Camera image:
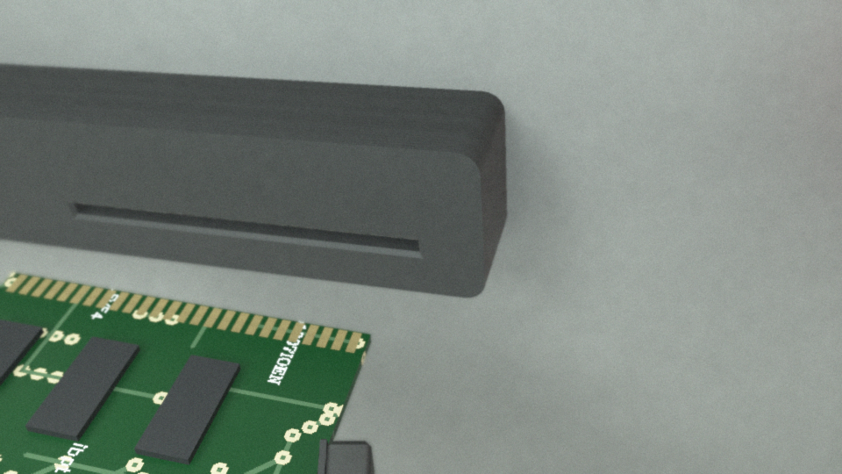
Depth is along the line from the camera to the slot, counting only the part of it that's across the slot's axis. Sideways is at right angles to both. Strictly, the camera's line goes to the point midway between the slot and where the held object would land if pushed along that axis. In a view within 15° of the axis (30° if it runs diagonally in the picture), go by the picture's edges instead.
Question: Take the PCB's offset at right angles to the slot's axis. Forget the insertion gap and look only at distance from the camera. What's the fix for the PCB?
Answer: Move it toward the camera.
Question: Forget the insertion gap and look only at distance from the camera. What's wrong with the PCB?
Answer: Too far from the camera.
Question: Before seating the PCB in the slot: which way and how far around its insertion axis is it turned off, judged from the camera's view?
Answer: clockwise 5°
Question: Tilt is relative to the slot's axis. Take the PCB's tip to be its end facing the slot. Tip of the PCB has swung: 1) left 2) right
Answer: 1
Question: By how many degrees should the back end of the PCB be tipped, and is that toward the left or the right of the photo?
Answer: 2°, toward the left.
